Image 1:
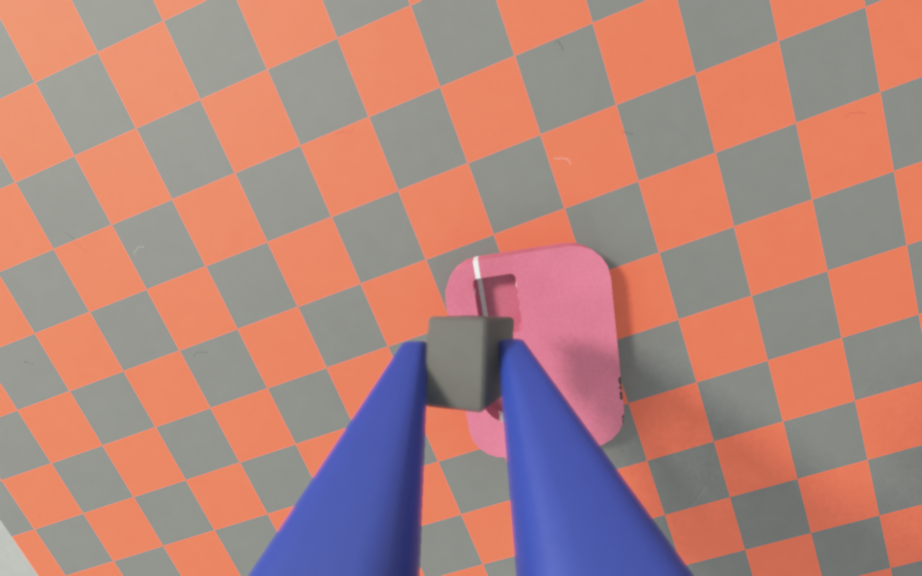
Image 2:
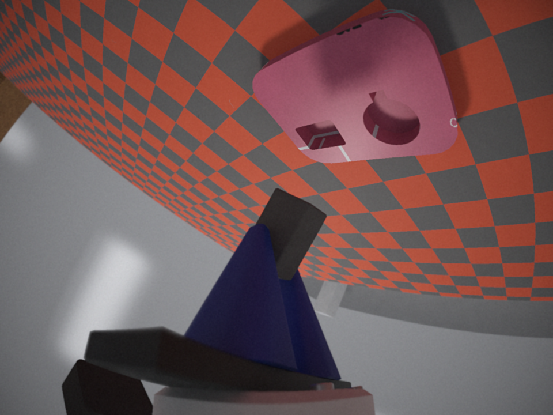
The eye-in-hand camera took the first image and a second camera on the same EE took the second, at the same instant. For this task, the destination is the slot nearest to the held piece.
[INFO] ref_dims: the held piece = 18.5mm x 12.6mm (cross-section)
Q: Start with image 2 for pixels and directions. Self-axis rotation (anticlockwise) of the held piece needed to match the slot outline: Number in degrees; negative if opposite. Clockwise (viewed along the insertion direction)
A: 8.6

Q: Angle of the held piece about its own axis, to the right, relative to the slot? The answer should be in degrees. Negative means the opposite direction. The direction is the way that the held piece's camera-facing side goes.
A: 8.6

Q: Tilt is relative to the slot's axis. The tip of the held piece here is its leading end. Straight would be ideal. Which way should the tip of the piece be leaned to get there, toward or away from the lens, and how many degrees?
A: Away from the lens, 21.7°

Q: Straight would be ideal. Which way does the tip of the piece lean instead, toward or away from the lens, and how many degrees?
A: Toward the lens, 21.7°

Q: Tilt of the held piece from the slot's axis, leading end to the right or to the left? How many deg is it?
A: right, 2.8°

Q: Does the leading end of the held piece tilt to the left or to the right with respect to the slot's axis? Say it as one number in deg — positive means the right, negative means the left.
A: 2.8

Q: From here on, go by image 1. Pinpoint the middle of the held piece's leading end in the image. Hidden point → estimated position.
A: (489, 351)

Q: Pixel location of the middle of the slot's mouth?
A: (498, 305)

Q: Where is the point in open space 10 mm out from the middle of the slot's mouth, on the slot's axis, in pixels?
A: (498, 314)

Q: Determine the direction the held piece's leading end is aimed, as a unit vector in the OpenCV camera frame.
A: [0.30, 0.06, 0.95]

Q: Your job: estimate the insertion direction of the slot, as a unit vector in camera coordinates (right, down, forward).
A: [0.05, -0.22, 0.97]

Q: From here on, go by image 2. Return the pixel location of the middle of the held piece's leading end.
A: (301, 200)

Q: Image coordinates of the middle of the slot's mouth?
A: (320, 136)

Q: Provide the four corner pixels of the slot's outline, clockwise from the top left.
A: (293, 128), (330, 119), (347, 144), (310, 150)

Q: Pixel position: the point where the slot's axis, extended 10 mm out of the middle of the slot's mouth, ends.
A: (311, 152)

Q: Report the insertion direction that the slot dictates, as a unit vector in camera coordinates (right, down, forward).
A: [0.43, -0.82, 0.38]

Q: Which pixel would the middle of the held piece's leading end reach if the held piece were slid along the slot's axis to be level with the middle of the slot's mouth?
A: (329, 140)

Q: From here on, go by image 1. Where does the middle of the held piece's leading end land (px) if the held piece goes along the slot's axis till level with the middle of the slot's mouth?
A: (489, 316)

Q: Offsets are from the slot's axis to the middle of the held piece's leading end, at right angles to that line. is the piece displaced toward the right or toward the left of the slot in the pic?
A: toward the left
